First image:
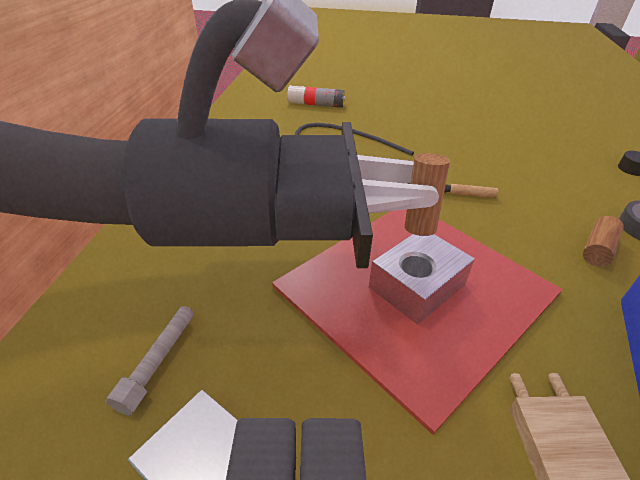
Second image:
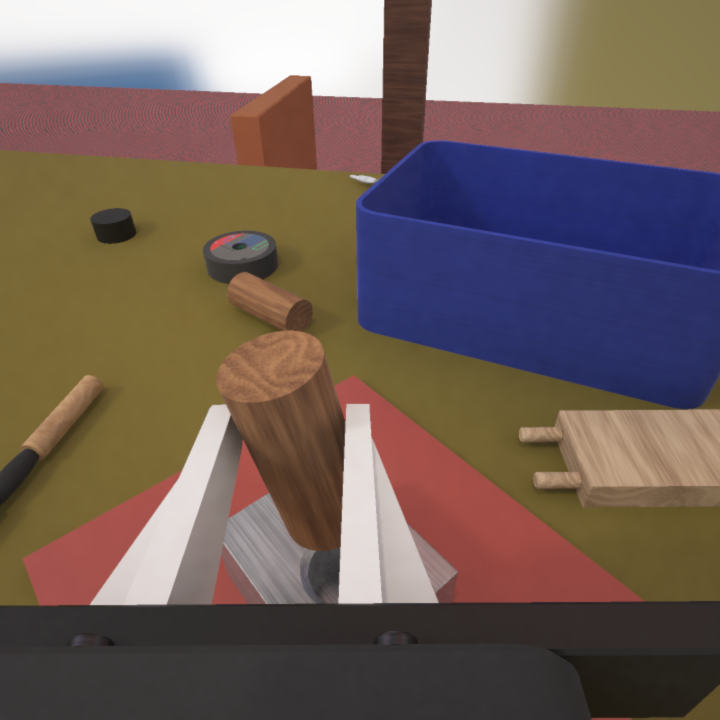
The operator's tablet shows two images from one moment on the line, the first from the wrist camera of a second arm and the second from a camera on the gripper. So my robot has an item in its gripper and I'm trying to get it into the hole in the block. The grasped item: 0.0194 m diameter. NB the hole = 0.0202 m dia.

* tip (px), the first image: [420, 228]
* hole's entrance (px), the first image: [417, 264]
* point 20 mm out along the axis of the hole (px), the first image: [423, 241]
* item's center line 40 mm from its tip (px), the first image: [430, 165]
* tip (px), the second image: [327, 511]
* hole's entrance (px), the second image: [345, 566]
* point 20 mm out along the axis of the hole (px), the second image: [343, 522]
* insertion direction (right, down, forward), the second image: [0.01, 0.78, 0.63]
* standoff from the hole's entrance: 27.5 mm
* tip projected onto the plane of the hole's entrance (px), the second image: [332, 574]
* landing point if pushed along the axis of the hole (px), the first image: [412, 260]
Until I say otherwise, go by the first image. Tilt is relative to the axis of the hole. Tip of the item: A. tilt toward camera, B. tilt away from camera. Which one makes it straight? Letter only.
B
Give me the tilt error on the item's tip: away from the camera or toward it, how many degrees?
Toward the camera, 10°
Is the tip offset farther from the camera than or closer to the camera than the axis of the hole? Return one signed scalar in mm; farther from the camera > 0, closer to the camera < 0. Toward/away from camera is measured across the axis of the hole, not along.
2.3
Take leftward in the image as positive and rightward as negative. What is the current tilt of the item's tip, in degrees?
-3°
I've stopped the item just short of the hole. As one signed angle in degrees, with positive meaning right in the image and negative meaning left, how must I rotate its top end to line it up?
3°
